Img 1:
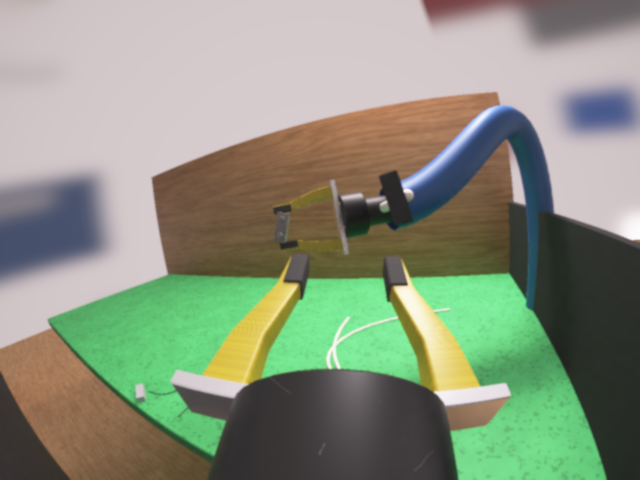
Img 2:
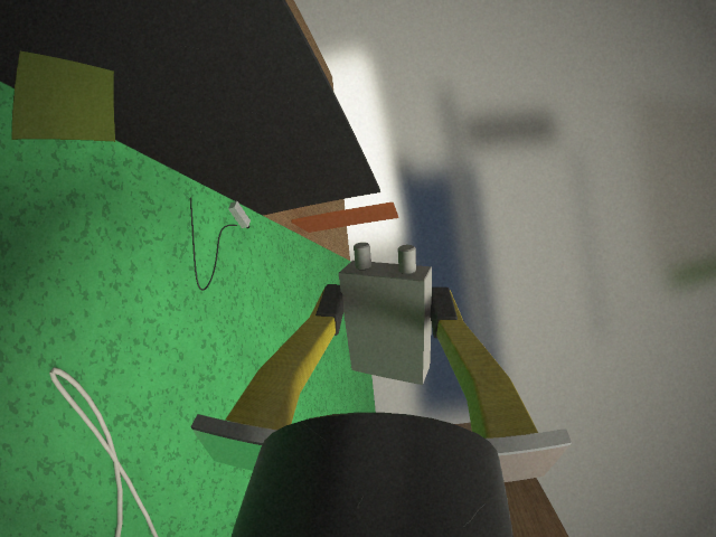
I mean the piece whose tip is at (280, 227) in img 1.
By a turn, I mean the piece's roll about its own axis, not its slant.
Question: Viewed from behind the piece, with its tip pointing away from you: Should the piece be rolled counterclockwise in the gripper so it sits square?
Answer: no
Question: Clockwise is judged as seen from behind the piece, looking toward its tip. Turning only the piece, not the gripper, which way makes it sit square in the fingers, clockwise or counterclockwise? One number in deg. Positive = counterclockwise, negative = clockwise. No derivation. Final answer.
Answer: -19
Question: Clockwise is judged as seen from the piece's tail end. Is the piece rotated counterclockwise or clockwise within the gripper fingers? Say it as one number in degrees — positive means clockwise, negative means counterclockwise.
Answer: -19
